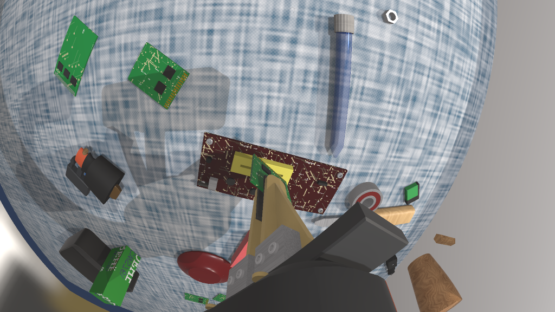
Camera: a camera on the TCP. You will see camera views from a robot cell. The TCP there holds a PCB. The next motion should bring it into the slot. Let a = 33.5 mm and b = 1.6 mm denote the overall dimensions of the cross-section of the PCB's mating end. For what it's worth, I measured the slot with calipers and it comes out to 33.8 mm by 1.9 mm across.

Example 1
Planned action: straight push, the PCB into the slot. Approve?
No. Tilt the PCB's tail end 9° to the far side, pivoting on its leading end. Twist it 28° counterclockwise, as seen from its tail end. Move the PCB 6.2 mm left and 4.5 mm to the far side. Then push it straight in.
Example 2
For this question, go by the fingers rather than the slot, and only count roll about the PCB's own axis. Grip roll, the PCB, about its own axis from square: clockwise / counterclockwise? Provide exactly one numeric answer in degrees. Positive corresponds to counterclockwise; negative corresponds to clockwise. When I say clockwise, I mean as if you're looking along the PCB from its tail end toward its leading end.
-9
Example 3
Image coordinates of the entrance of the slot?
(261, 171)
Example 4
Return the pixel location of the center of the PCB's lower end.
(269, 168)
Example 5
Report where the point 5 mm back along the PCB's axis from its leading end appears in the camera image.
(270, 171)
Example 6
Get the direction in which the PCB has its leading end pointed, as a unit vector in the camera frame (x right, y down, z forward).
[-0.06, -0.32, 0.95]
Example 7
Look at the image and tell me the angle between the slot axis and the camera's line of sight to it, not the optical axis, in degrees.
32°
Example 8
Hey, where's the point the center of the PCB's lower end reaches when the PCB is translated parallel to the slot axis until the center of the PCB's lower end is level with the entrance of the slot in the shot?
(269, 166)
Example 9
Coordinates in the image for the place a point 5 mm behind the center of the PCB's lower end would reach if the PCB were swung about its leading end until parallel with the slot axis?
(269, 172)
